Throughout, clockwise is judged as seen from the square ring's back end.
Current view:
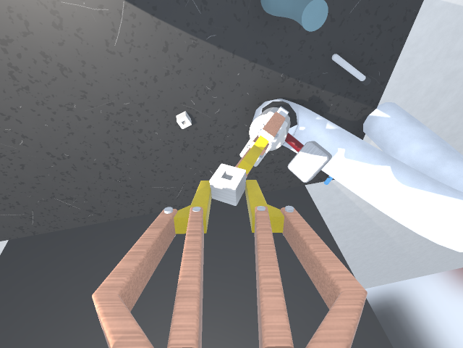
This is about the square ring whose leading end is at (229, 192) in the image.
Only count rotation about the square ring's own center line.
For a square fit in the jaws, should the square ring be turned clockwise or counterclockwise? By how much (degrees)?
25° counterclockwise
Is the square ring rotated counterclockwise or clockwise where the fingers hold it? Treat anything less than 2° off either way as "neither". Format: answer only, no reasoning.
clockwise
